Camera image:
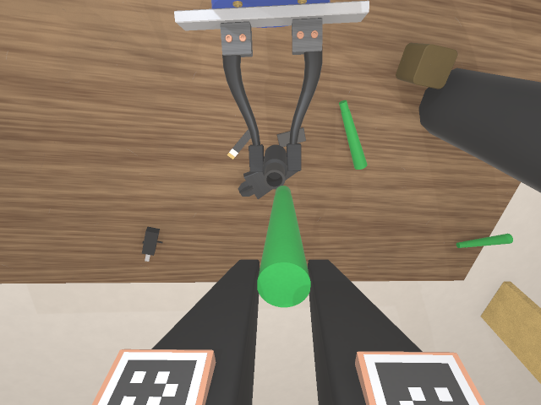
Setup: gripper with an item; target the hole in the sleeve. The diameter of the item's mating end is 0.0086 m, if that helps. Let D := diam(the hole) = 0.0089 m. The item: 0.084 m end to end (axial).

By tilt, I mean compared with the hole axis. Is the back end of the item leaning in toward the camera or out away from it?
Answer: toward

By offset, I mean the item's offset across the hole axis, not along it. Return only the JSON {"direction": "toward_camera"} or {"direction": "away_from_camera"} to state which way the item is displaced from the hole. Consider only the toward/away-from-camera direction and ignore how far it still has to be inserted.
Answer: {"direction": "away_from_camera"}

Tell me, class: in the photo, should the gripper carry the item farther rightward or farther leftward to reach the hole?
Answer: It should carry it farther leftward.

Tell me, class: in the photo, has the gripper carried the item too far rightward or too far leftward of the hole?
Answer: It has carried it too far rightward.
